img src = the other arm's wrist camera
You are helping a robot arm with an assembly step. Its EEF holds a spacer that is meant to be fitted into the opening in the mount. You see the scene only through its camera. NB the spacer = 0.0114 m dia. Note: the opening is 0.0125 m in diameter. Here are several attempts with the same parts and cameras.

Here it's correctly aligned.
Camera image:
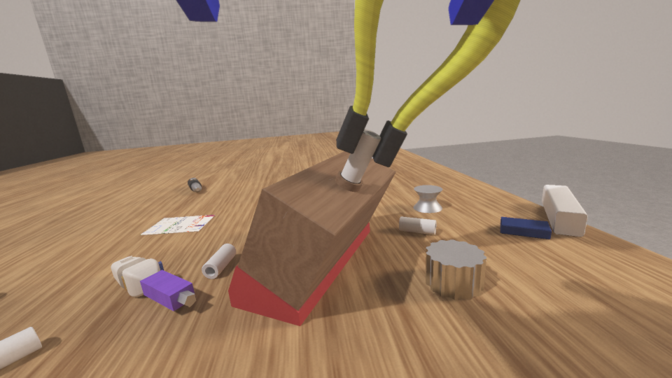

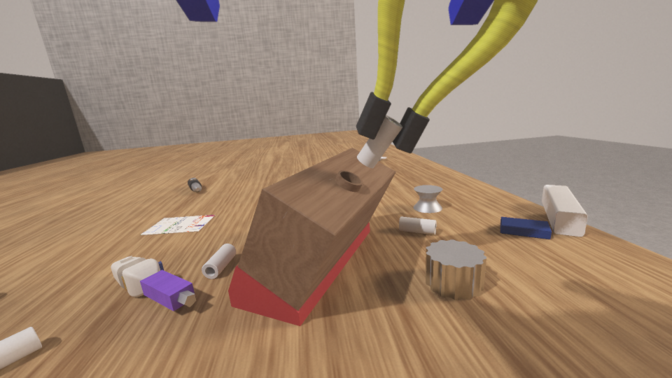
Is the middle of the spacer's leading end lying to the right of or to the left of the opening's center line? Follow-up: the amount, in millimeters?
4 mm right

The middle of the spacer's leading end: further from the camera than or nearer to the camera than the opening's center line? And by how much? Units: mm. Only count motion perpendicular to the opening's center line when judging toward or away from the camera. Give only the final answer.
6 mm further
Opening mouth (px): (350, 177)

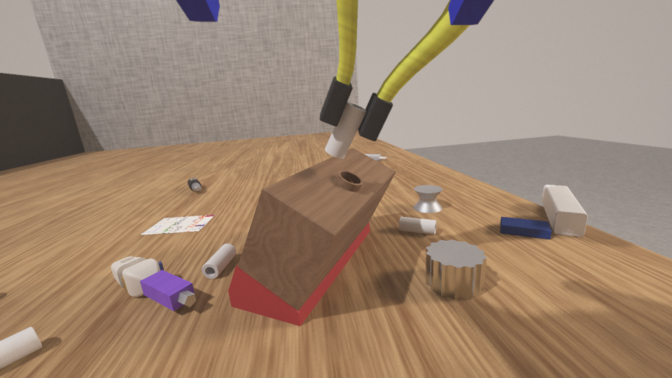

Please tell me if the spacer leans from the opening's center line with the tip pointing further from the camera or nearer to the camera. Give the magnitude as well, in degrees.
2 degrees nearer

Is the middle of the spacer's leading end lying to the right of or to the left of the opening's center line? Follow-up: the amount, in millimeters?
13 mm left
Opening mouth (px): (350, 177)

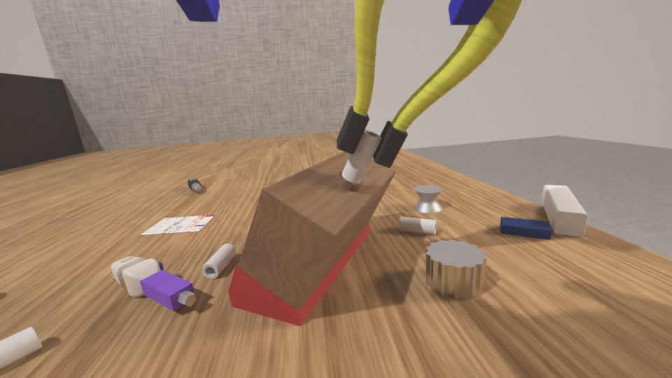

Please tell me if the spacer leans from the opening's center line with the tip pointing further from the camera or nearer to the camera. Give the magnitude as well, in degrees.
0 degrees

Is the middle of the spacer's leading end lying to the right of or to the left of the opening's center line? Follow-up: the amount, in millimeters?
0 mm

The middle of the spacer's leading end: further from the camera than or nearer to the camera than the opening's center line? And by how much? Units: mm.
0 mm
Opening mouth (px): (350, 177)

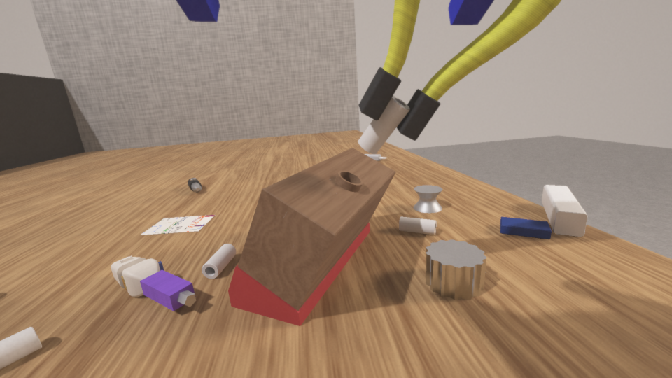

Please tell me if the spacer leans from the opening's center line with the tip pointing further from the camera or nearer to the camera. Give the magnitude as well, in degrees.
4 degrees further

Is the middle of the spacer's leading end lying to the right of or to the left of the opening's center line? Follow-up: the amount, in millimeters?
1 mm right

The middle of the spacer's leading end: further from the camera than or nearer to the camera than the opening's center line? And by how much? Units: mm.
5 mm nearer
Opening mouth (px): (350, 177)

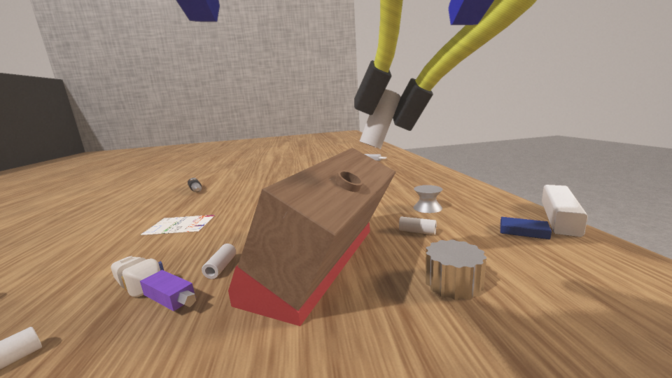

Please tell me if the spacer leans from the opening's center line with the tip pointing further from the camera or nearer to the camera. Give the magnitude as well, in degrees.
17 degrees nearer

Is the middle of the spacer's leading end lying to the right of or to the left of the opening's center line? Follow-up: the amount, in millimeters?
2 mm right

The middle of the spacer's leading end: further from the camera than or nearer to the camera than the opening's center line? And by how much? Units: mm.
6 mm nearer
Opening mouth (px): (350, 177)

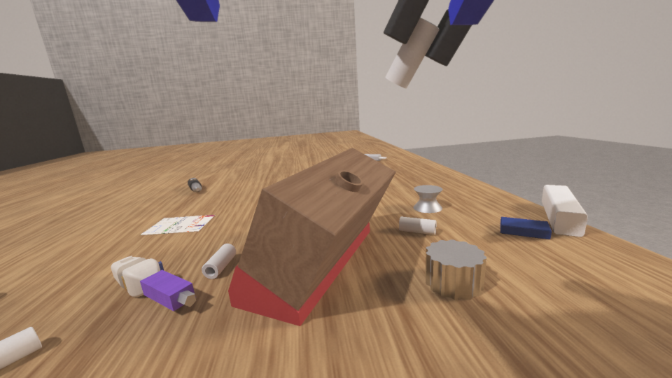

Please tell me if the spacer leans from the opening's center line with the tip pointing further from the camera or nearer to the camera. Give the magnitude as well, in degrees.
1 degree further

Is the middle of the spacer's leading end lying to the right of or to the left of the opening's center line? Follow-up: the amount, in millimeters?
0 mm

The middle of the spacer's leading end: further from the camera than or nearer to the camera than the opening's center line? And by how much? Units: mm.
1 mm nearer
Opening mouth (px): (350, 177)
